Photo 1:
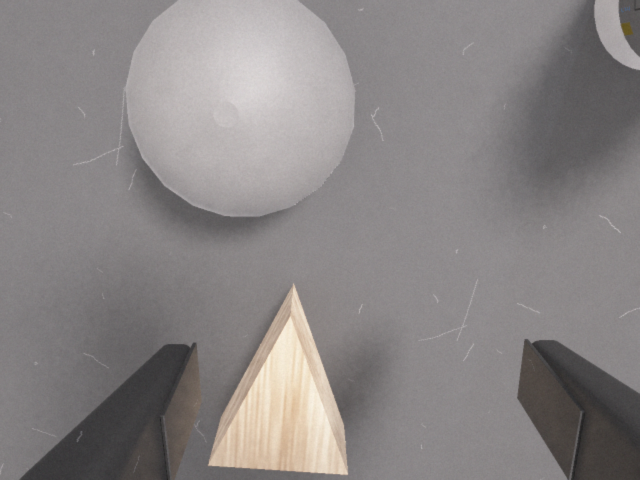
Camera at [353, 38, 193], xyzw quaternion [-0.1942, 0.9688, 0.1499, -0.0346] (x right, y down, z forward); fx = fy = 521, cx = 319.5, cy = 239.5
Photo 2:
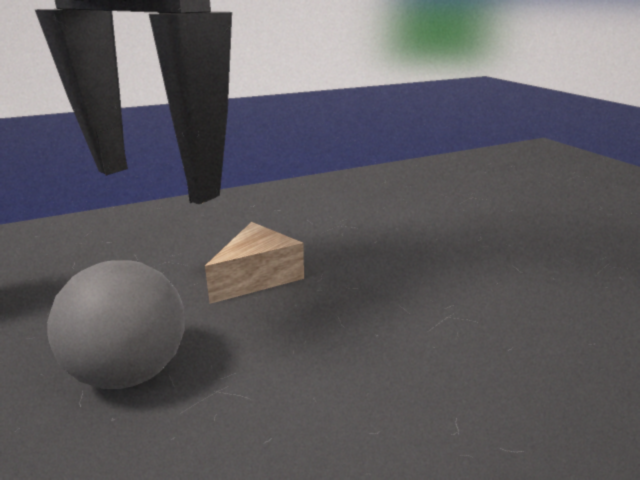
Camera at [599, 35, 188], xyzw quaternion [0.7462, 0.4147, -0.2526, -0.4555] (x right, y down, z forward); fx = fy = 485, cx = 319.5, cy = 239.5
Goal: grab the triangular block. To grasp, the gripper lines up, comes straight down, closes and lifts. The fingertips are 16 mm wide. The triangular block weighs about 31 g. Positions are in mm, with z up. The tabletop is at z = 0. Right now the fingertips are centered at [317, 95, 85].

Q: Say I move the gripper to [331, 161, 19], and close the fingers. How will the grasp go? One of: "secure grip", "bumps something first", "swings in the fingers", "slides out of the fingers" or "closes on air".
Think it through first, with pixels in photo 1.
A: Open fingertips: [146, 404] and [342, 402]
Their height above the table: 19 mm
Way in: clear.
The fingers overlap it by 10 mm from their tips.
Width at the pads: 42 mm
Once gripped, the pads press on it about 20° from head-on.
Weight: about 31 g
Center of mass: [284, 398], 2 mm horizontally from the middle of where it's gripped
The pads can hold that.
Answer: secure grip

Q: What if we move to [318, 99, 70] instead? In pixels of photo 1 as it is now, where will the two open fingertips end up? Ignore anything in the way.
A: [203, 351] and [490, 348]
